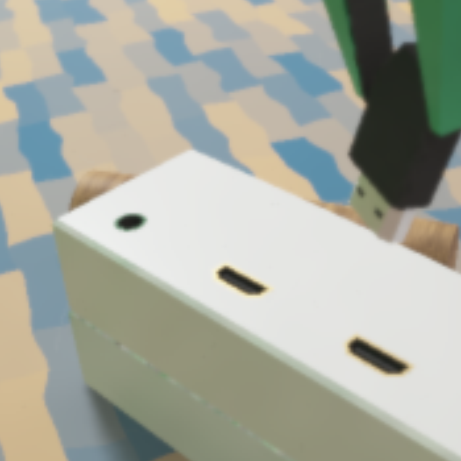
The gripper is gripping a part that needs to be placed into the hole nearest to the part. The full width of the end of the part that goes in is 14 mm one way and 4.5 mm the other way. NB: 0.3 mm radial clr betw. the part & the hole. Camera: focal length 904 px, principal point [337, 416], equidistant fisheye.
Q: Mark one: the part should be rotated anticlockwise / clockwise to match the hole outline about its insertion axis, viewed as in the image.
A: anticlockwise
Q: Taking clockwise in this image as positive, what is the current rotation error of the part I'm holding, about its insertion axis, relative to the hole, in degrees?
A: +18°
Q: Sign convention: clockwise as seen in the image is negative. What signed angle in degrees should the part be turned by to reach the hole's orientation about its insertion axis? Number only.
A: 18
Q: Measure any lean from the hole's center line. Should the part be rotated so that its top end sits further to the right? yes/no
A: no
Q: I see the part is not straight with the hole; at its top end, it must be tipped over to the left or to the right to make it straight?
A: It must be tipped to the left.
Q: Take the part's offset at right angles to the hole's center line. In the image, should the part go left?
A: No
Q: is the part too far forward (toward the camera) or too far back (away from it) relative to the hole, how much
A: too far forward, 6.7 mm
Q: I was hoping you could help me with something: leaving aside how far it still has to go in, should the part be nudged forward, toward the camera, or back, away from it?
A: back
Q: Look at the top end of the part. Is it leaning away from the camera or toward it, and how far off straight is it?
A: Toward the camera, 4 degrees
